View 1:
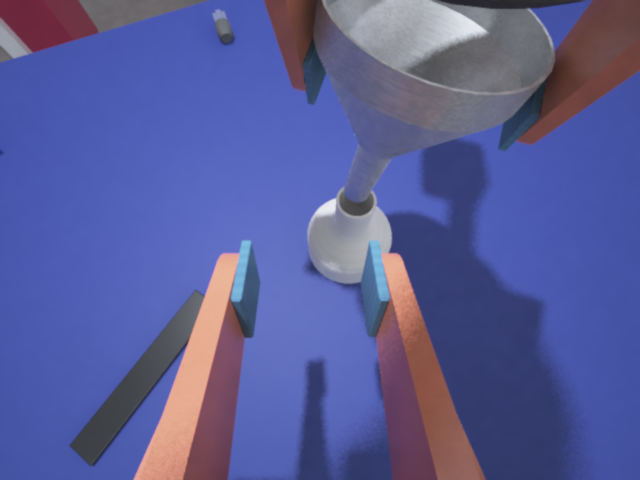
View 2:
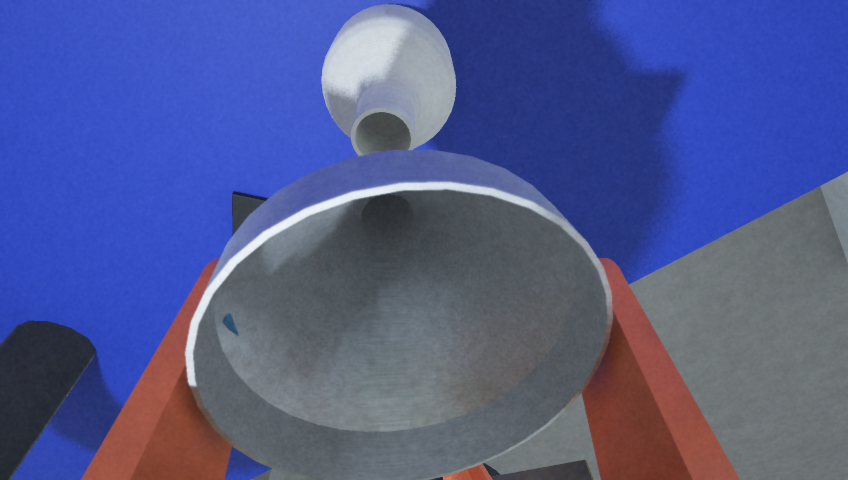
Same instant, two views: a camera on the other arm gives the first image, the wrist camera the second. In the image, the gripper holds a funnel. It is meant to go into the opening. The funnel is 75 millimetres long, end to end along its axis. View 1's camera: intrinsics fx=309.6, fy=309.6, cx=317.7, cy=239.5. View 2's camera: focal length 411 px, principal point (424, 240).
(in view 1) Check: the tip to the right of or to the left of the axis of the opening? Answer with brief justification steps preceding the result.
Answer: Tip at (356, 192), opening at (356, 200)
Gap along the axis ≈ 13.1 mm
Pushed straight in, it lands at (353, 205)
Its miss has a component of 1.9 px to the left
Scale that way ≈ 2.02 px/mm
Offset = 1.9 / 2.02 = 0.9 mm
=> left

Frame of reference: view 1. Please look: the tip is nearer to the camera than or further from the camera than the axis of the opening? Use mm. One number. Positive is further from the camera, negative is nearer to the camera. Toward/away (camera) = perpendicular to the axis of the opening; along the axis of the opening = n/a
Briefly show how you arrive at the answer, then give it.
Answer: View 1: tip at (356, 192), opening at (356, 200)
View 2: tip at (379, 169), opening at (383, 138)
Let g be the gap along the axis, d the offset away from view 1's camera, and s the offset to the right in view 1
s ≈ -0.9 mm
In view 1 it looks 3.7 mm out along the axis: 0.5 g + 0.86 d + 0.01 s = 3.7
In view 2 it looks 8.9 mm out along the axis: 0.44 g - 0.87 d - 0.23 s = 8.9
Solving: g = 13.2 mm, d = -3.3 mm
=> -3.3

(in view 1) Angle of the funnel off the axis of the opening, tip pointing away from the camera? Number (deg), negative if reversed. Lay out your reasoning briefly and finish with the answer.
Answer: If it were straight, the funnel would be seen about 32° from end-on
It's seen about 39° from end-on
Its rear end leans 39 - 32 = 7° further from the camera, so its tip points nearer to the camera
=> -7

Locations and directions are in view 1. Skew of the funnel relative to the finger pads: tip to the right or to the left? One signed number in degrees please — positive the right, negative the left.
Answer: -8
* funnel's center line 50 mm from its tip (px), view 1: (399, 99)
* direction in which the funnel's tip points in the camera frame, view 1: [-0.16, 0.45, 0.88]
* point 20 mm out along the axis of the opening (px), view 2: (378, 171)
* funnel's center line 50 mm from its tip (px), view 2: (396, 268)
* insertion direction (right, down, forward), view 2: [-0.02, -0.64, 0.77]
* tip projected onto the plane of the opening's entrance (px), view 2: (381, 148)

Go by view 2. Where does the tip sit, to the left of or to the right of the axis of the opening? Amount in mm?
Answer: 0.0 mm

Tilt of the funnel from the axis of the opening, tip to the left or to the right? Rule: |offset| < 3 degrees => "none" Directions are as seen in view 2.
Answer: left
